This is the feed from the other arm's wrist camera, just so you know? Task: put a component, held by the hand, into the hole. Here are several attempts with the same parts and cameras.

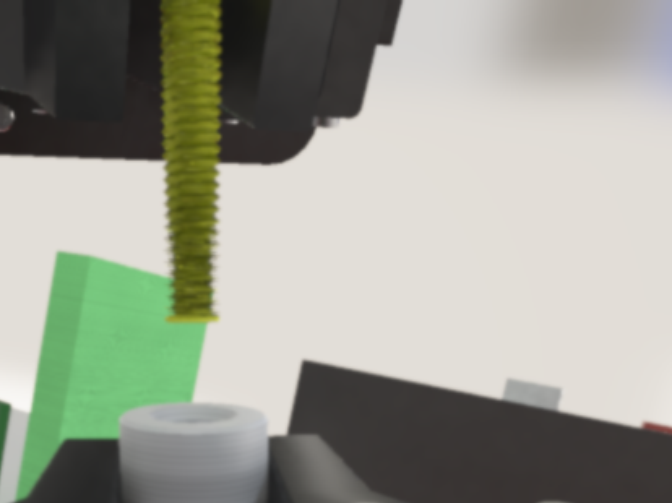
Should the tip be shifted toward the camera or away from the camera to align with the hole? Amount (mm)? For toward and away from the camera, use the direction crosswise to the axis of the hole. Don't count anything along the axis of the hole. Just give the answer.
0.0 mm

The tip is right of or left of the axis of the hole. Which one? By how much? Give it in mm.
0.0 mm
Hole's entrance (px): (193, 414)
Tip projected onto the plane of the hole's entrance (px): (193, 414)

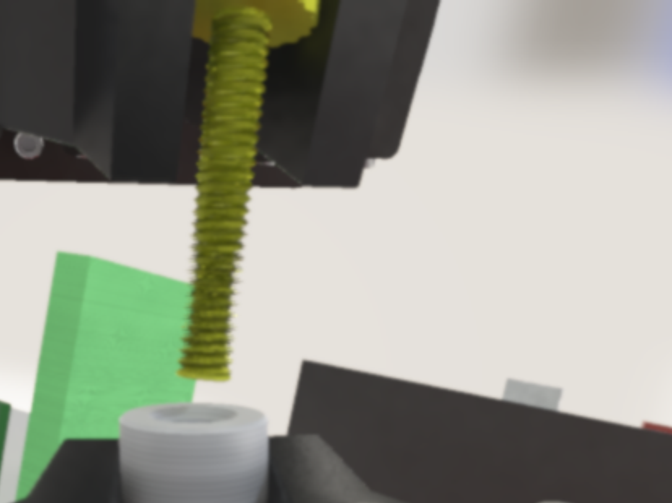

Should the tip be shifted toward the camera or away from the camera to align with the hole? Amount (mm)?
Away, 1.0 mm

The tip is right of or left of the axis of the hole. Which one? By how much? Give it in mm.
Right, 1.1 mm
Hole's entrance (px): (193, 414)
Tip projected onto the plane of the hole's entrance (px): (203, 415)

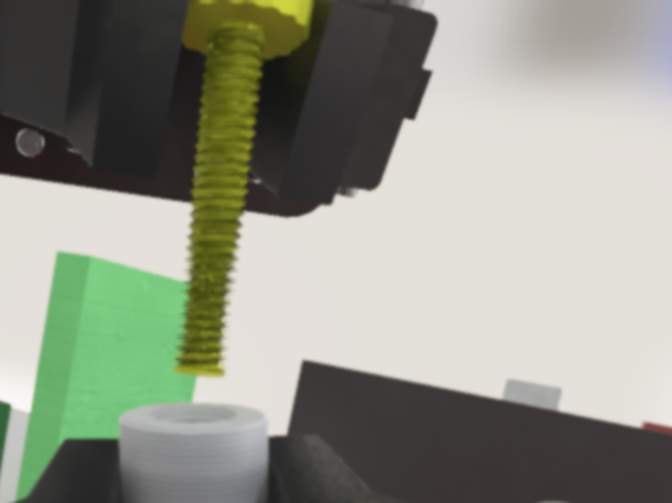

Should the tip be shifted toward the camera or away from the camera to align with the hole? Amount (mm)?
Toward, 1.7 mm

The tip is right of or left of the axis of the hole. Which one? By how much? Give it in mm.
Right, 0.6 mm
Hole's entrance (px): (193, 414)
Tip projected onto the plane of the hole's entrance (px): (199, 411)

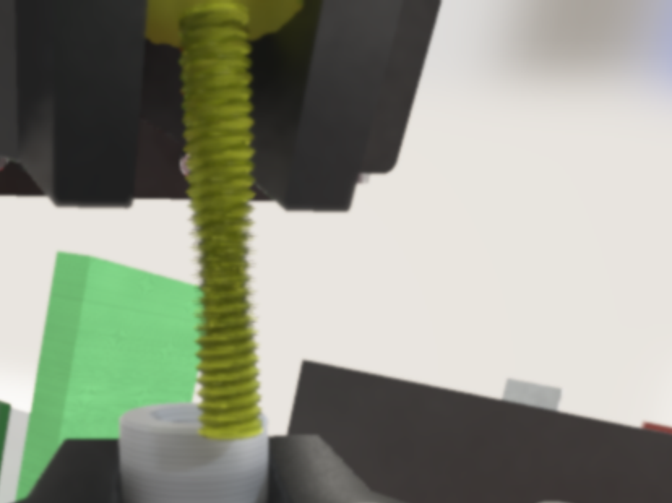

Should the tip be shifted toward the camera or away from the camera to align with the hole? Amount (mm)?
Away, 10.7 mm

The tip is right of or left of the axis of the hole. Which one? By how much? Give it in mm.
Right, 3.7 mm
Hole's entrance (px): (193, 414)
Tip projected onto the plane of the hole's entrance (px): (230, 436)

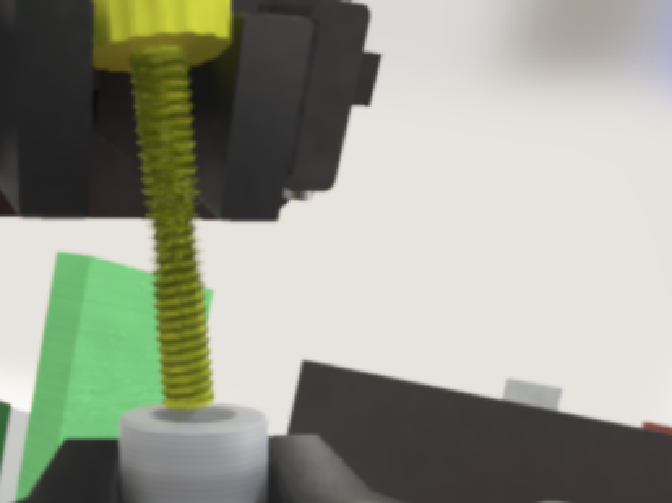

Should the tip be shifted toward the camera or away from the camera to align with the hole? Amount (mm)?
Toward, 1.8 mm

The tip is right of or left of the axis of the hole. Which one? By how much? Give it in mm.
Left, 0.5 mm
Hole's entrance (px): (193, 414)
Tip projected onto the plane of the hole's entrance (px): (188, 411)

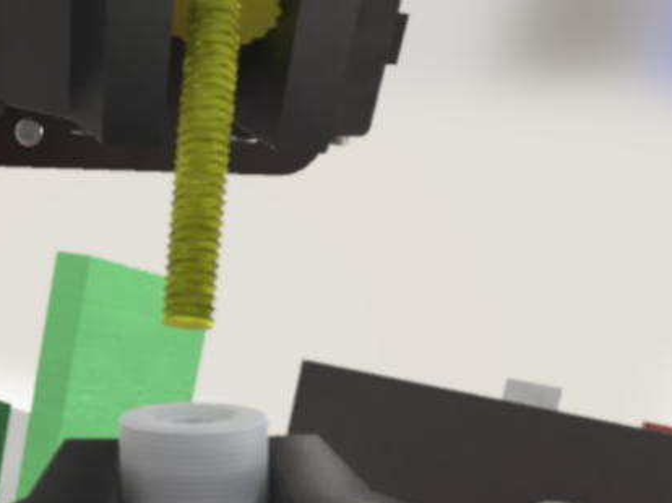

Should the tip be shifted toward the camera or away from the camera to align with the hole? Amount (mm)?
Toward, 2.0 mm

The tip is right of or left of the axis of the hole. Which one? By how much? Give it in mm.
Left, 0.6 mm
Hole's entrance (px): (193, 414)
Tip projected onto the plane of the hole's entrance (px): (187, 410)

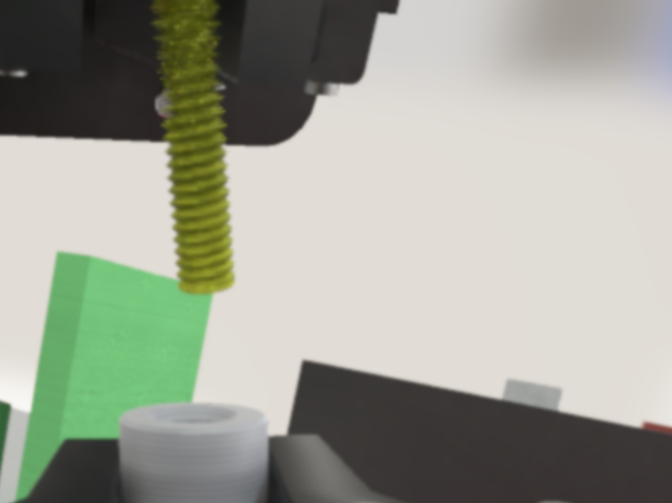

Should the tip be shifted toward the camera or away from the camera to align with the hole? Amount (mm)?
Away, 2.0 mm

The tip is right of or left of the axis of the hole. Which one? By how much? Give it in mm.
Right, 1.4 mm
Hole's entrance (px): (193, 414)
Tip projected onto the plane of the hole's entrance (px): (207, 417)

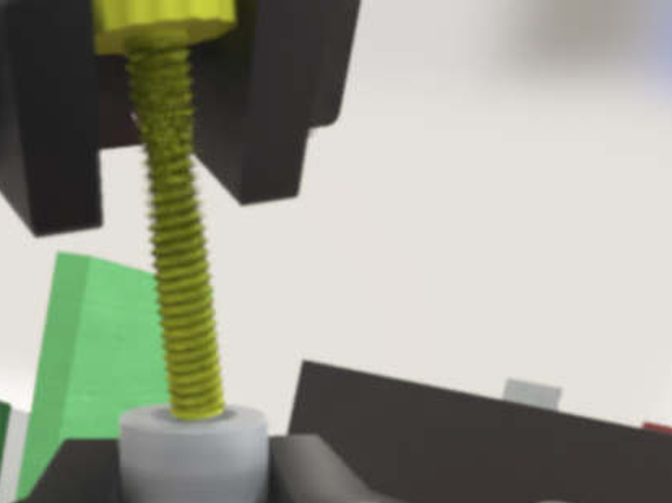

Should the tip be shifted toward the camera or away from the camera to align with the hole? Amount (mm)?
Away, 1.6 mm

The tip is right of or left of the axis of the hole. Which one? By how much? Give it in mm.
Right, 0.5 mm
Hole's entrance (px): (193, 414)
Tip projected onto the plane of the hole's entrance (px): (197, 416)
